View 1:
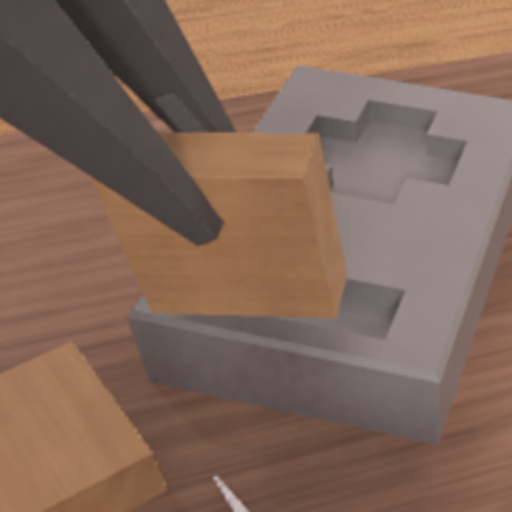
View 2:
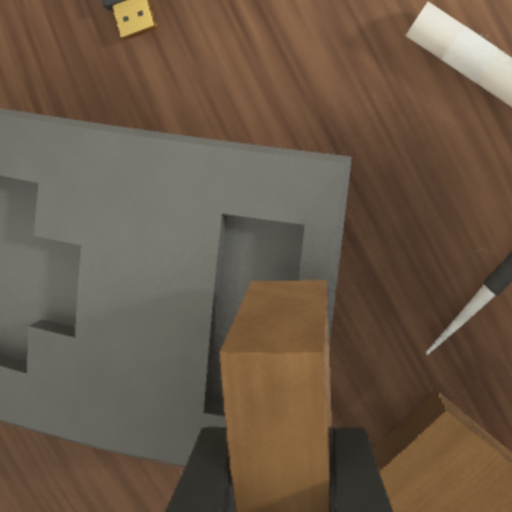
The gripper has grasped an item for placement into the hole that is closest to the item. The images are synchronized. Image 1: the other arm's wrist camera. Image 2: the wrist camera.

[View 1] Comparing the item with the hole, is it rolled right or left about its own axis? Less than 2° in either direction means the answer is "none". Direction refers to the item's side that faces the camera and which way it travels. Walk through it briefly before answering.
Across its leading end, its midline runs from [162, 291] to [342, 296]
Matched to the hole, that would run from [166, 283] to [338, 305]
So it's rolled about 8° right
Final answer: right
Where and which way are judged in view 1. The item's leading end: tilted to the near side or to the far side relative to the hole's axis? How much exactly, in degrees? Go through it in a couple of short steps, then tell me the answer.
Leading end at [250, 293]
30 mm back along its center line: [223, 210]
If it were straight, that would be at [233, 211]
The difference has a component of 2.7 px to the far side
At about 2.33 px/mm, that's 2.7 / 2.33 = 1.2 mm
Its tail end leans asin(1.2 / 30) = 2° that way, so its leading end points to the near side
Final answer: 2° to the near side
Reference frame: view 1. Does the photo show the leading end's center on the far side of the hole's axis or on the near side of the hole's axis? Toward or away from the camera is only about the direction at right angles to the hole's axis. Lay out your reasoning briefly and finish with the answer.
View 1: leading end at [250, 293], hole at [304, 296]
View 2: leading end at [293, 378], hole at [251, 323]
Let g be the gap along the axis, d the offset away from view 1's camera, and s the offset to the right in view 1
s ≈ -16.0 mm
In view 1 it looks 2.5 mm out along the axis: 0.73 g + 0.68 d + 0.03 s = 2.5
In view 2 it looks 16.2 mm across the axis (right is positive): -0.69 d - 0.73 s = 16.2
Solving: g = 10.2 mm, d = -6.6 mm
Final answer: near side
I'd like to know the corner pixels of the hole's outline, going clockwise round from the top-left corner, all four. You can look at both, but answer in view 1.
[230, 255], [405, 290], [385, 340], [201, 302]
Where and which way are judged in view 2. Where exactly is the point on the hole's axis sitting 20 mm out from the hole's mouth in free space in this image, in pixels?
[242, 343]
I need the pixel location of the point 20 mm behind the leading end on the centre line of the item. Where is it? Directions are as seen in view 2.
[288, 413]
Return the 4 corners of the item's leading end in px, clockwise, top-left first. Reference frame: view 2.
[251, 280], [326, 279], [332, 464], [264, 464]
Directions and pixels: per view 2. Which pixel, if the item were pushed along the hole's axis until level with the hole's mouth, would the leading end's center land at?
[295, 366]
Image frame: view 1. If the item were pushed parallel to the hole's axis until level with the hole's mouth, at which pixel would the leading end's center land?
[255, 318]
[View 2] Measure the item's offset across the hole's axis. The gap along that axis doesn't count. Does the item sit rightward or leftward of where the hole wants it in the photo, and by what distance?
Rightward, 15.1 mm
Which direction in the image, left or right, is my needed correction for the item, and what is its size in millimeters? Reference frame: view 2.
Left, 15.1 mm
